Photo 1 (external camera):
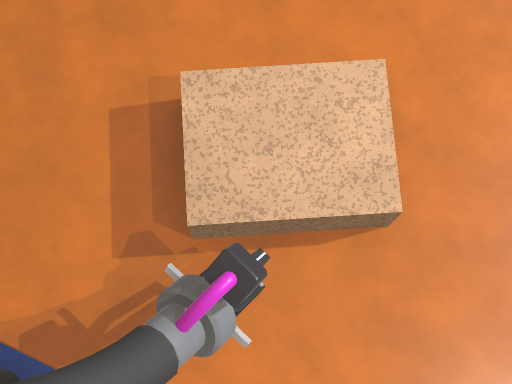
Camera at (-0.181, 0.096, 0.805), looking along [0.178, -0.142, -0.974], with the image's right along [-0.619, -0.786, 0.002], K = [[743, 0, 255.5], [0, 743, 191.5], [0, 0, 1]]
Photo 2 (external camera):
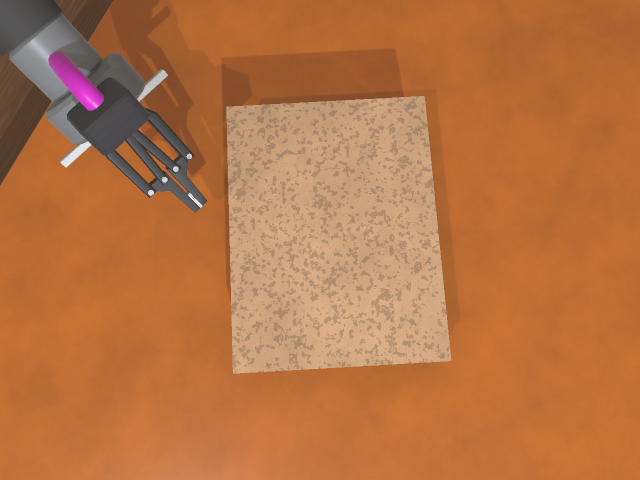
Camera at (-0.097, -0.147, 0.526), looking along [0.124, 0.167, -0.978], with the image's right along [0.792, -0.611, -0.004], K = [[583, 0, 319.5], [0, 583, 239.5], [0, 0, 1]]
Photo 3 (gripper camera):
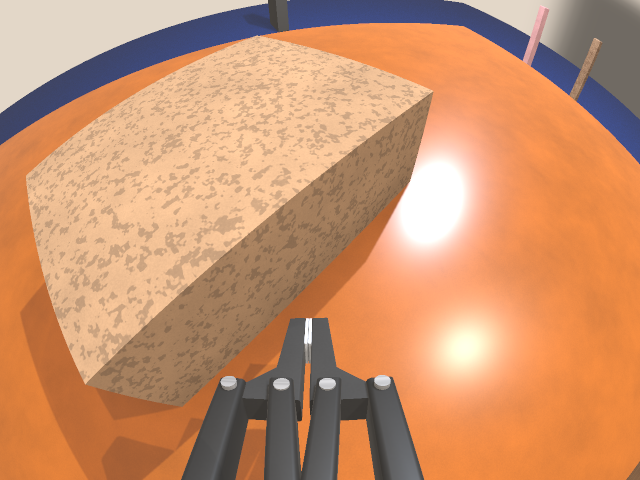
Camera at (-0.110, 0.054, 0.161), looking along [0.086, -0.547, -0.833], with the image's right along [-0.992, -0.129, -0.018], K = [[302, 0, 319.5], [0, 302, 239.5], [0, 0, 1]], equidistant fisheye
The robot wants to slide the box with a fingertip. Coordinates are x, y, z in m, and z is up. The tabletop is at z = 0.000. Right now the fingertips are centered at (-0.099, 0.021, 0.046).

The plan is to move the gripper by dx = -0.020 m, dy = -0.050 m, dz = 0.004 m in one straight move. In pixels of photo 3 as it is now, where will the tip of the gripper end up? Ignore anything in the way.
(367, 224)

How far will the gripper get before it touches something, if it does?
All the way

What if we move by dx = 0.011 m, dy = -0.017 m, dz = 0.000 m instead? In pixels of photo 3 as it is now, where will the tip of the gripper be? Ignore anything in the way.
(290, 286)

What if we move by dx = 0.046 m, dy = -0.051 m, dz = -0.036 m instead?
(248, 254)
